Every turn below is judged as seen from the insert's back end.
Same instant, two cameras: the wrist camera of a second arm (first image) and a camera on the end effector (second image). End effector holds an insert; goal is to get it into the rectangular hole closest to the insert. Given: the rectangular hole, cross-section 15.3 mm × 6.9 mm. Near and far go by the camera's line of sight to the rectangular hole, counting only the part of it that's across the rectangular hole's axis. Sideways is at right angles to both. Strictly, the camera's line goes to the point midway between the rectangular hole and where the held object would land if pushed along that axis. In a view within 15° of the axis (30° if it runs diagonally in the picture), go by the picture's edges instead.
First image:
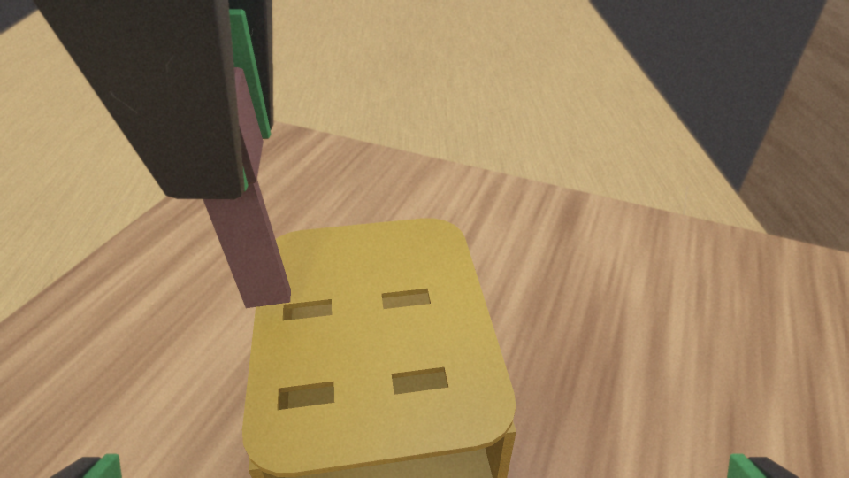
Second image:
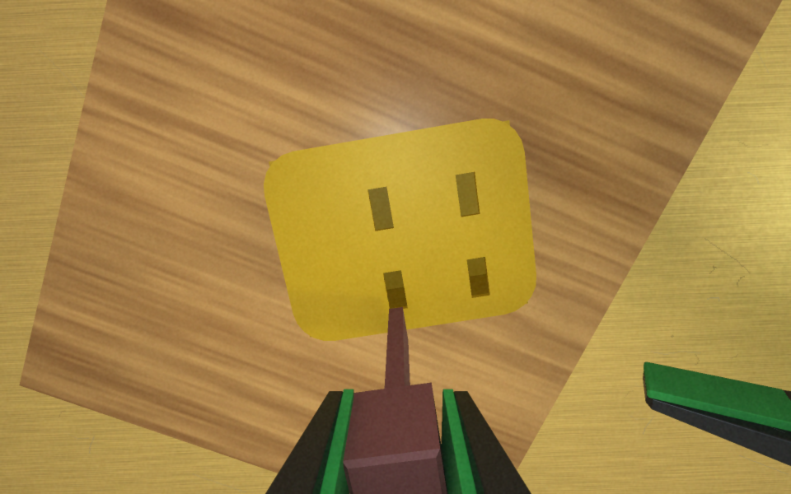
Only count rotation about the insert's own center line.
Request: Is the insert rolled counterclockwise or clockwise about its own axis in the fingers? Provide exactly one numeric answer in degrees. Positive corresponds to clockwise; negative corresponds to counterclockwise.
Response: -9

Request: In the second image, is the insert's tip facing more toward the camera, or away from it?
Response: Away

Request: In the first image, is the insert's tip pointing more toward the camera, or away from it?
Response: Away

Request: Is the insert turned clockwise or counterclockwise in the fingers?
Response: Counterclockwise
